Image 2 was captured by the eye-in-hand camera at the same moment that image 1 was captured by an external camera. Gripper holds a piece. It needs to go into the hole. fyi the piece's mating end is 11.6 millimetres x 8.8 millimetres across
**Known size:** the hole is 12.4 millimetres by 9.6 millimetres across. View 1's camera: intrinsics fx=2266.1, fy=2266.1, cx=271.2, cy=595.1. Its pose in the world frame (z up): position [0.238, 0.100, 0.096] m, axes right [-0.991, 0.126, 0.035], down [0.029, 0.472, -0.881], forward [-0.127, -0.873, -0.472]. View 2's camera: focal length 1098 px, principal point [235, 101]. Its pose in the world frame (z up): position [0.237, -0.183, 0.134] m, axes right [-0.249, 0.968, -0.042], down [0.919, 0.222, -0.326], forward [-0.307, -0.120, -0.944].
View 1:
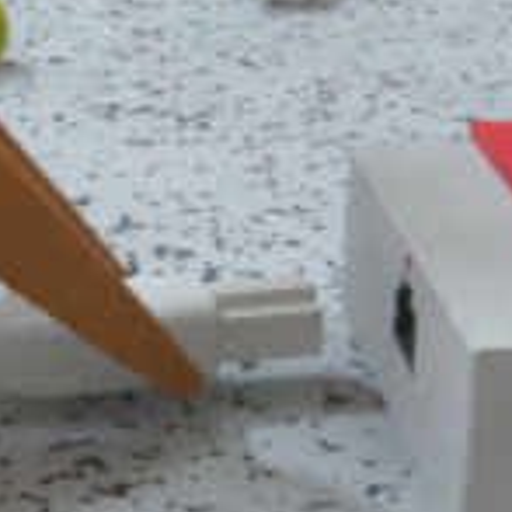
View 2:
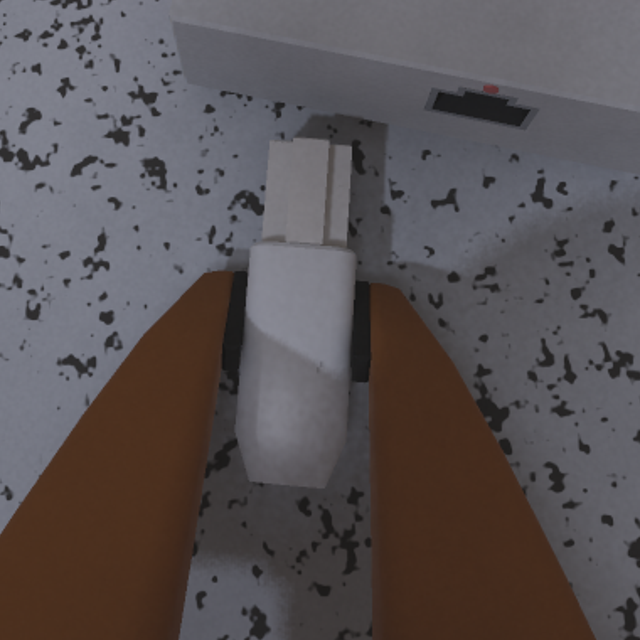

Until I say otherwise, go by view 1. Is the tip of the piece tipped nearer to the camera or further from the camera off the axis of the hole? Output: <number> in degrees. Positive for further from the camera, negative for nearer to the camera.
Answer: 7
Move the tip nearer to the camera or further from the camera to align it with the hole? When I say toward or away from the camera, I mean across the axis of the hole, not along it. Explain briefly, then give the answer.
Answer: View 1: tip at [310, 317], hole at [404, 325]
View 2: tip at [310, 148], hole at [479, 109]
Let g be the gap along the axis, d the offset away from view 1's camera, and s the offset downward in view 1
s ≈ -1.3 mm
In view 1 it looks 12.9 mm out along the axis: 0.98 g + 0.21 d = 12.9
In view 2 it looks -22.5 mm across the axis (right is positive): -0.96 d + 0.26 s = -22.5
Solving: g = 8.2 mm, d = 23.1 mm
Final answer: Nearer
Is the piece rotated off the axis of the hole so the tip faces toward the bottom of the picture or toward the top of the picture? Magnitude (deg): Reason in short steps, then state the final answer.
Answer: Tip at [310, 317]
30 mm back along its center line: [97, 336]
If it were straight, that would be at [93, 322]
The difference has a component of 14.0 px toward the bottom of the picture
At about 7.45 px/mm, that's 14.0 / 7.45 = 1.9 mm
Its back end leans asin(1.9 / 30) = 4° that way, so its tip points toward the top of the picture
Final answer: Up, 4 degrees
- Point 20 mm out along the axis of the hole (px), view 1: [251, 328]
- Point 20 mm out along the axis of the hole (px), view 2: [456, 249]
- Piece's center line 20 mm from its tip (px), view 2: [300, 287]
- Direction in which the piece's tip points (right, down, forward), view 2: [0.09, -0.95, 0.31]
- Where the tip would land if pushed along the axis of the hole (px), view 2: [322, 95]
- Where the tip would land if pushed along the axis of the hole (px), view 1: [369, 316]
